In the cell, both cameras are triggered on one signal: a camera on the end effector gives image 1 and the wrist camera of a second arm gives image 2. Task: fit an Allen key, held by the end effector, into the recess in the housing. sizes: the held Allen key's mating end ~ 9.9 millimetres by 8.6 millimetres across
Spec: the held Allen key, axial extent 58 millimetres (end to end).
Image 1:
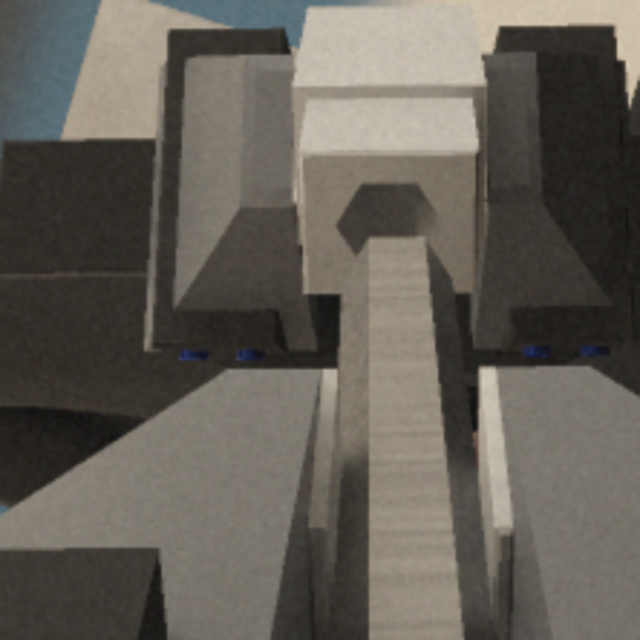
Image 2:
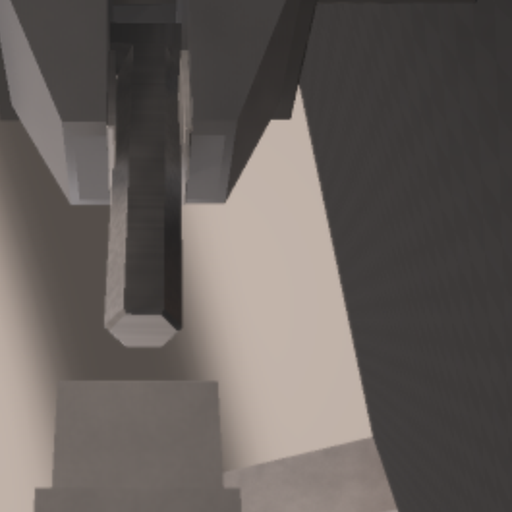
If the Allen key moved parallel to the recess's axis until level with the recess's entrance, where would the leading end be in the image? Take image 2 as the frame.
(143, 411)
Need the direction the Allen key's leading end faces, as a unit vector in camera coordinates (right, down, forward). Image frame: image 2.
[-0.02, 0.82, -0.57]
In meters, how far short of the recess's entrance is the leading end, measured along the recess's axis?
0.011 m
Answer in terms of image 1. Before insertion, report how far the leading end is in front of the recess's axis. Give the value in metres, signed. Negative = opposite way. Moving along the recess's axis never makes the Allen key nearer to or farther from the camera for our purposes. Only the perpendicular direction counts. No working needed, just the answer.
+0.001
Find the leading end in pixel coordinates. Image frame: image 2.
(143, 331)
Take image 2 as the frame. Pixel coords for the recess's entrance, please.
(137, 409)
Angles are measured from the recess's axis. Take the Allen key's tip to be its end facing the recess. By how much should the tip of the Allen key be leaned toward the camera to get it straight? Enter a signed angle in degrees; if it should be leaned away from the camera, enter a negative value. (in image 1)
3.3°
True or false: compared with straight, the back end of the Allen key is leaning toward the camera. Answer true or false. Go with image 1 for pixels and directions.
true
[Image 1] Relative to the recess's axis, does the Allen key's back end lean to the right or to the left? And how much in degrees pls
1.2° right
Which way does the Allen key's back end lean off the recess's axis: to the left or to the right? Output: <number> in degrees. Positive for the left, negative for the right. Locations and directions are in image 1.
-1.2
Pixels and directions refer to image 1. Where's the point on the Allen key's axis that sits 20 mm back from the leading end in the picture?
(403, 406)
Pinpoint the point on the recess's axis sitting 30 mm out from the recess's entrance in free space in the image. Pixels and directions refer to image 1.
(388, 420)
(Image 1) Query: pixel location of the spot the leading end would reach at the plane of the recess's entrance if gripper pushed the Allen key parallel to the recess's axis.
(397, 217)
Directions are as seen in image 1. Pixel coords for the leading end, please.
(397, 277)
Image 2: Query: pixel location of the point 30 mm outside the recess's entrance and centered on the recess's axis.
(137, 207)
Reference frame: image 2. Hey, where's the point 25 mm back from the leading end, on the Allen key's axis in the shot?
(146, 183)
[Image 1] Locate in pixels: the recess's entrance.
(389, 225)
